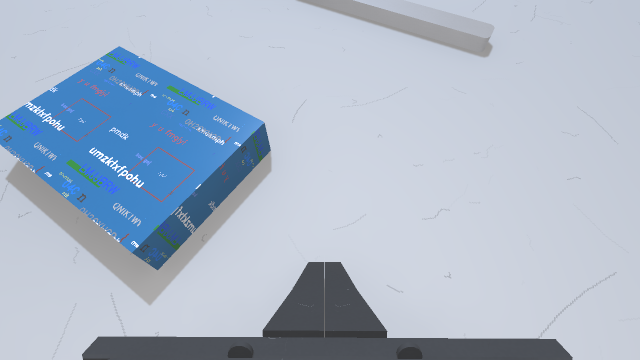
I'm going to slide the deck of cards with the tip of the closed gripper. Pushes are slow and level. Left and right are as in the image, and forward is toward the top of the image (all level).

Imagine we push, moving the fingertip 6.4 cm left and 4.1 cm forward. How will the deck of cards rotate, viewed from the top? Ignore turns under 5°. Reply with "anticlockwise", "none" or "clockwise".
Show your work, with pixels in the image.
The push goes from (324, 267) to (173, 173).
In the image, it goes mostly left.
The center of mass is at (135, 141). Projected to the push's height, it's at (140, 147).
The push's line passes through the center of mass.
Pushing left, through the center of mass, slides it with almost no turn.
Answer: none

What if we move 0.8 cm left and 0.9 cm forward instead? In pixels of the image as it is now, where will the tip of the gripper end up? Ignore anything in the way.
(302, 242)
